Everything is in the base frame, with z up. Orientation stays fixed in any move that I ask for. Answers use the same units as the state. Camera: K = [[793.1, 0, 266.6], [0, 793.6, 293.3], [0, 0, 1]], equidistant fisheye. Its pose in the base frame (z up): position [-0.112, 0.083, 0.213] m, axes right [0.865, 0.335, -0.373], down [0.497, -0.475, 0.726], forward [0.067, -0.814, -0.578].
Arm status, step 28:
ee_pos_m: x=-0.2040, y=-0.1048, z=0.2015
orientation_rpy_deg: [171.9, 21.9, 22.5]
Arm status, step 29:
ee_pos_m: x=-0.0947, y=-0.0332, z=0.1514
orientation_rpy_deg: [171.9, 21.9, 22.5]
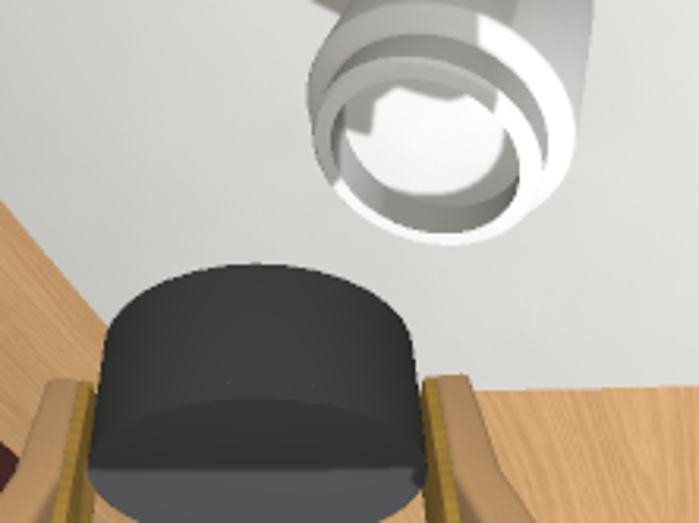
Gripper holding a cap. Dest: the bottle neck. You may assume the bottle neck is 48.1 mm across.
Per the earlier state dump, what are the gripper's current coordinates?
x=-0.0947, y=-0.0332, z=0.1514
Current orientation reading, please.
[171.9, 21.9, 22.5]
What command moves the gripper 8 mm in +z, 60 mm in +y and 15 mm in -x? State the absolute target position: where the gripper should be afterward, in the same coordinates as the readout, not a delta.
x=-0.1097, y=0.0268, z=0.1594
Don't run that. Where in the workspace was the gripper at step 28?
x=-0.2040, y=-0.1048, z=0.2015
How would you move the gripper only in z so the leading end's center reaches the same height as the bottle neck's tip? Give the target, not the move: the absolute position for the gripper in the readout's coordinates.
x=-0.0947, y=-0.0332, z=0.1011
